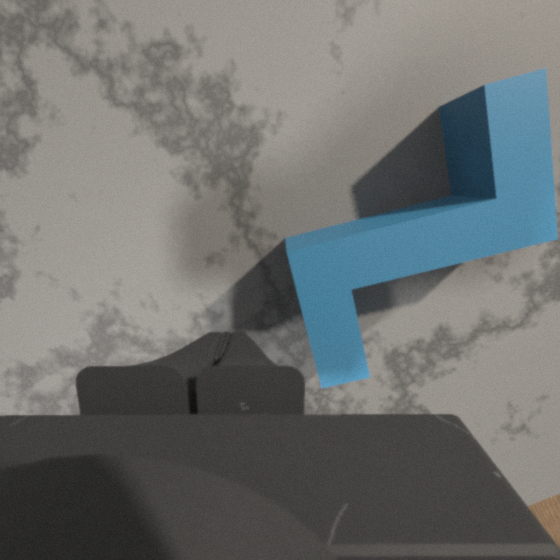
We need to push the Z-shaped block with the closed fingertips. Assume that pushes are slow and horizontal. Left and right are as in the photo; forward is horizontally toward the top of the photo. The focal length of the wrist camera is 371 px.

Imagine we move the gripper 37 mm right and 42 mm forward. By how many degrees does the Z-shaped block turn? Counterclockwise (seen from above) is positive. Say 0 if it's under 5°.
-12
